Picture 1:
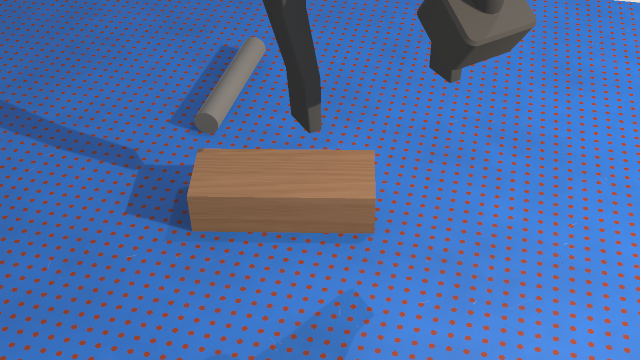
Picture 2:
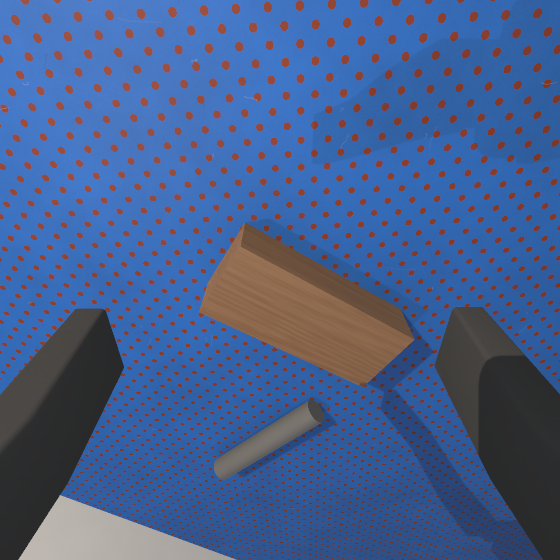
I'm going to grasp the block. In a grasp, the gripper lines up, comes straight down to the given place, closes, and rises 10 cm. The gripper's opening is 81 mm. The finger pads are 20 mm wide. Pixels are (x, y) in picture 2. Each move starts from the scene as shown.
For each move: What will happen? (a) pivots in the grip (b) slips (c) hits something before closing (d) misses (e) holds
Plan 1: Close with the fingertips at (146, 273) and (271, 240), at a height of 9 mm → c
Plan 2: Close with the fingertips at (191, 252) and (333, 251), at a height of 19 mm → b
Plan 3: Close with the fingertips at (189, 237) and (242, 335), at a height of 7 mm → b
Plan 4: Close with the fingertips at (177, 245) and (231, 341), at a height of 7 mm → b
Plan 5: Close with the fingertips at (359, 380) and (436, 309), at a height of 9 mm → d
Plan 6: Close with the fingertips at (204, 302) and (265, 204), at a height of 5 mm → e
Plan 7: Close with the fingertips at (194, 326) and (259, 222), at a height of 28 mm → e
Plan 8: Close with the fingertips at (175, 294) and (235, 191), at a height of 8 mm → d
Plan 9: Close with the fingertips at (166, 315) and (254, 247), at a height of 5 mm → c
